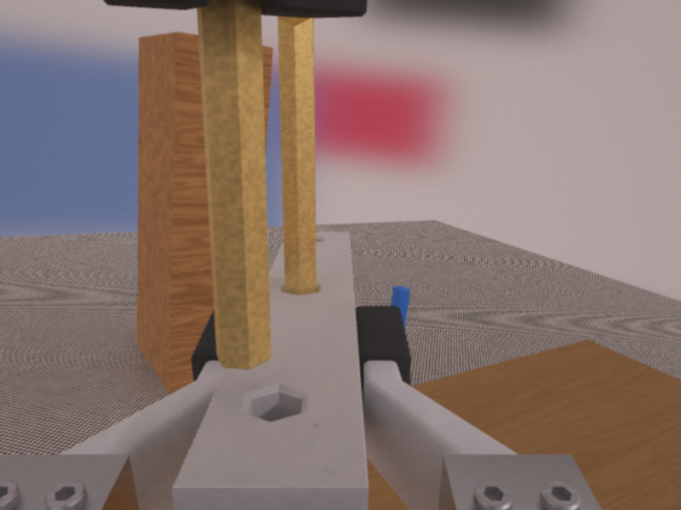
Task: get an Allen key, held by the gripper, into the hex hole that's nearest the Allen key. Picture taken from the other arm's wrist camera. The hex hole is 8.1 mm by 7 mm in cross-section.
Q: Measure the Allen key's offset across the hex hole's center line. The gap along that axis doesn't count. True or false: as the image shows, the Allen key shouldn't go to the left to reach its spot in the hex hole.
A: True

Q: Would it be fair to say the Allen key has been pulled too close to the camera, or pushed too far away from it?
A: pushed

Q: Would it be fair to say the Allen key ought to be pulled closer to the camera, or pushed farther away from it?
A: pulled

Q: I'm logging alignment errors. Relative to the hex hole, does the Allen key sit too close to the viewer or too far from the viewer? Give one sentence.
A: It sits too far from the viewer.

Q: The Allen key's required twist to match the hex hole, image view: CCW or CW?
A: CW
